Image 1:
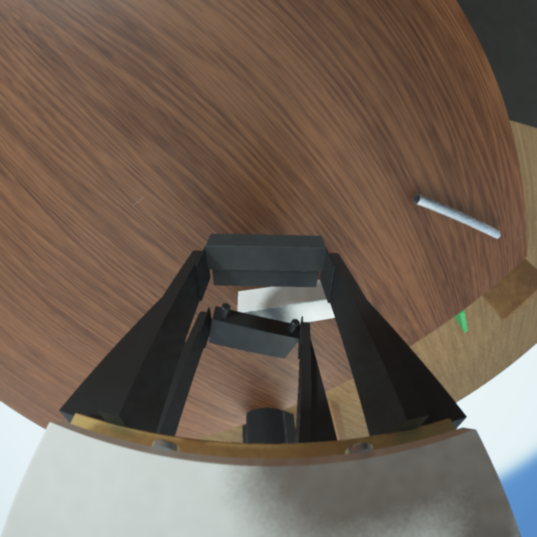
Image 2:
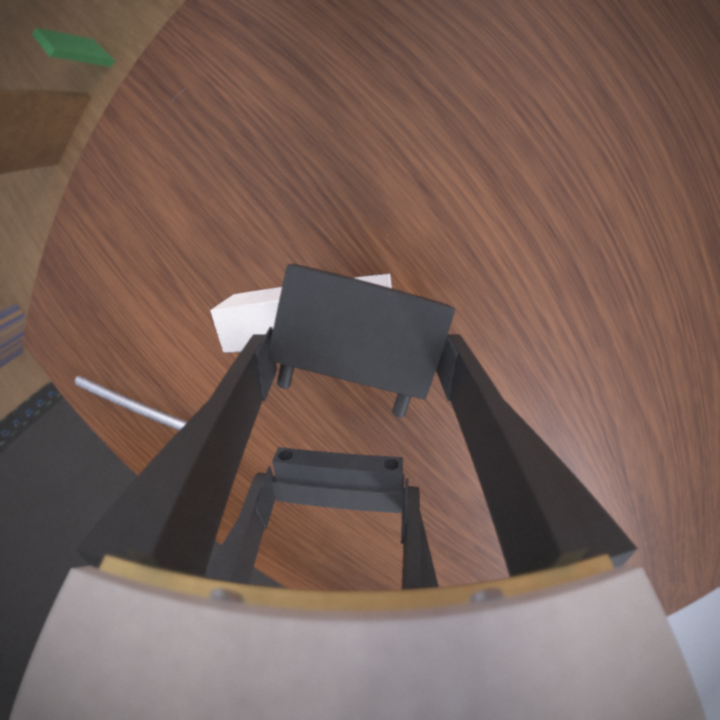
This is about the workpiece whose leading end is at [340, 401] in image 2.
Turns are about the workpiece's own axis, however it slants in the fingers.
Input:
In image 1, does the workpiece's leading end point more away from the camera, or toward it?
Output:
toward

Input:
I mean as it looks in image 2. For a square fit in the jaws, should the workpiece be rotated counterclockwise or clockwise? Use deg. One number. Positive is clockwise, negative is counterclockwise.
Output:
-1
